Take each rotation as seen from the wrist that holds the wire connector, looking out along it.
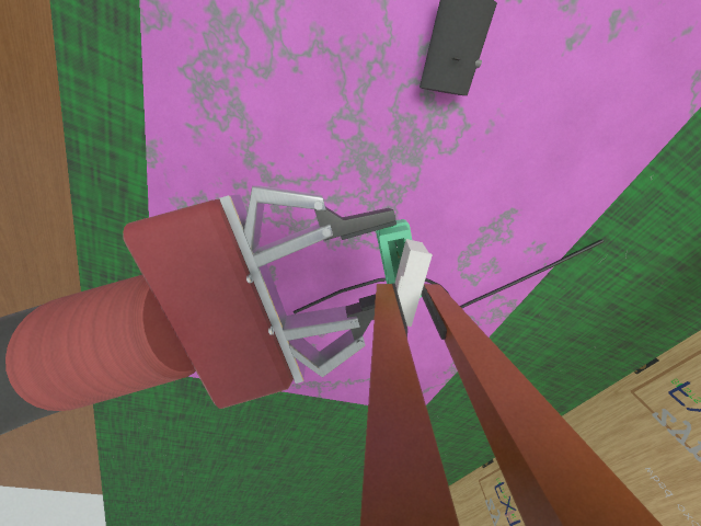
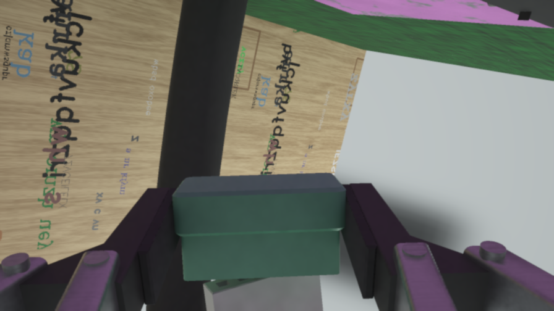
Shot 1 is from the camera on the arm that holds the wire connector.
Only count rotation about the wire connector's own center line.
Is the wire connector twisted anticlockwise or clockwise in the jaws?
Clockwise
